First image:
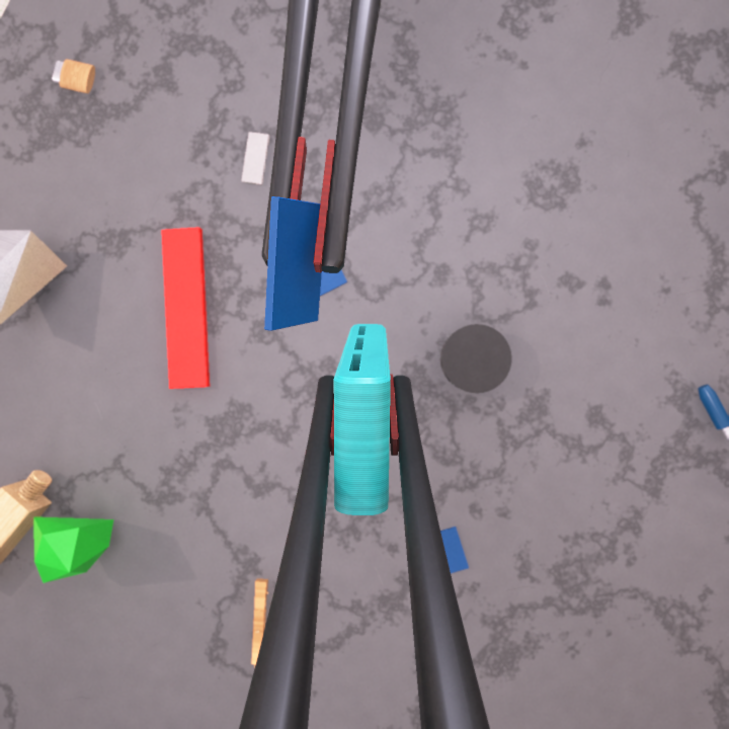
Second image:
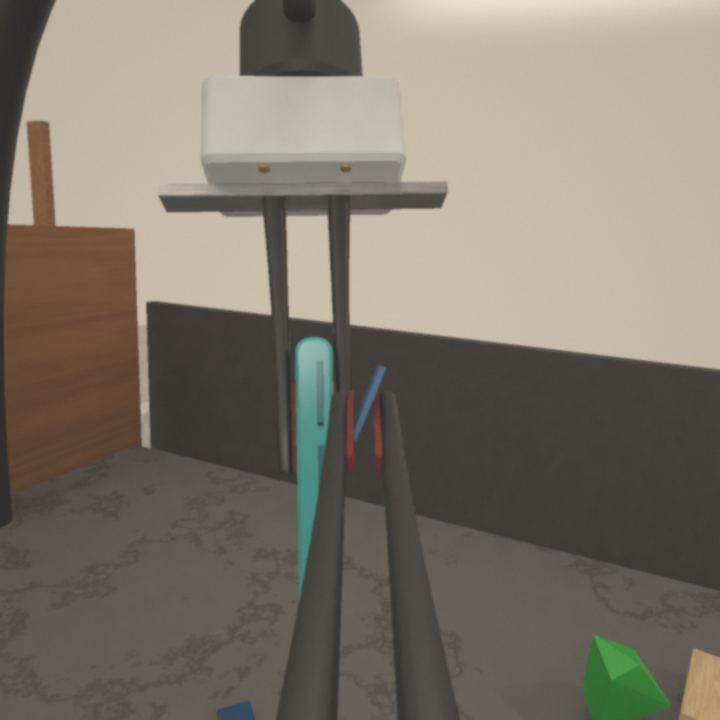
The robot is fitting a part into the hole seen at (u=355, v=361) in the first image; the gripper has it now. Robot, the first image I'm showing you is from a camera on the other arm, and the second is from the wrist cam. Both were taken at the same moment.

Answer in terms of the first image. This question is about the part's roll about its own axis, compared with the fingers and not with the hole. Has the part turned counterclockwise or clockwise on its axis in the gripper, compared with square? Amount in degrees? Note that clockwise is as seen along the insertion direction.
clockwise, 22.8°

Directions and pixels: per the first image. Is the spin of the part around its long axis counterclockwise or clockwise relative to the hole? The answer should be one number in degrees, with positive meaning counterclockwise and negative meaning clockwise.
-22.8

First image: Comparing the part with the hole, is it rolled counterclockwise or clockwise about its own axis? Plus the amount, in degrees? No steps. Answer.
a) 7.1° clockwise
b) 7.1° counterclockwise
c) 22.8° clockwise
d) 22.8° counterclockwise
c

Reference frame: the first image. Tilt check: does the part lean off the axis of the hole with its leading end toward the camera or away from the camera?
away

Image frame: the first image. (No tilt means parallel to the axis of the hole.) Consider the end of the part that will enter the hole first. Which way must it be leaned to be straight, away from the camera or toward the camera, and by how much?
Toward the camera, 2.2°

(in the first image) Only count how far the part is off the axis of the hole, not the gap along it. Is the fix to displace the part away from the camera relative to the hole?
No

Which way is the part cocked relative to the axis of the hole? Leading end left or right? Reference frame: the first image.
left

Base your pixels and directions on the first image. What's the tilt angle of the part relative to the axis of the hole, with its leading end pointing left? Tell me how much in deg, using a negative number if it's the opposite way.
4.6

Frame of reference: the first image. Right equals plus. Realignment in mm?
17 mm

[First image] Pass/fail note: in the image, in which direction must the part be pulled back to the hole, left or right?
Right

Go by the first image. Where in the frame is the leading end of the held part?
[293, 325]

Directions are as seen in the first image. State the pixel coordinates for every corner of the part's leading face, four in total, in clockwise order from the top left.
[264, 329], [311, 320], [318, 321], [271, 331]

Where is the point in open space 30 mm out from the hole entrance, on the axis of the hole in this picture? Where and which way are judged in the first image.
[356, 247]

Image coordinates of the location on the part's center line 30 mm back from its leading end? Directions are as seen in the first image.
[300, 208]

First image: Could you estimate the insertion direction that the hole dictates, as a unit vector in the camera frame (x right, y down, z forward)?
[-0.01, 0.98, 0.19]

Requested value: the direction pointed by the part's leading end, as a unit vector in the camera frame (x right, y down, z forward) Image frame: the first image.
[-0.09, 0.97, 0.22]

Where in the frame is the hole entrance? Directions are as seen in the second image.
[320, 393]

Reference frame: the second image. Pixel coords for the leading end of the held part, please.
[367, 396]

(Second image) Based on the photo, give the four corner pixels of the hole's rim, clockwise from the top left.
[316, 360], [323, 360], [323, 426], [317, 426]

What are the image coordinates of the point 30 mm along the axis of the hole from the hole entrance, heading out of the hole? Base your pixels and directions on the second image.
[321, 402]

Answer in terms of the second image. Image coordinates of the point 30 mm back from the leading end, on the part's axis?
[368, 403]

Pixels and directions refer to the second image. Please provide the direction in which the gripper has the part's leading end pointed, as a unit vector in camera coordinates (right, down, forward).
[0.01, 0.00, 1.00]

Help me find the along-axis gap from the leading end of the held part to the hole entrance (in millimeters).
10 mm

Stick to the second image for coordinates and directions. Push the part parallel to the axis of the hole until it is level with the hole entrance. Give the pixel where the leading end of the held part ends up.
[365, 394]

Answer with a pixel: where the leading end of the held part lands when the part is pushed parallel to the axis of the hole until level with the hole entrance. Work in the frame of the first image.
[293, 360]
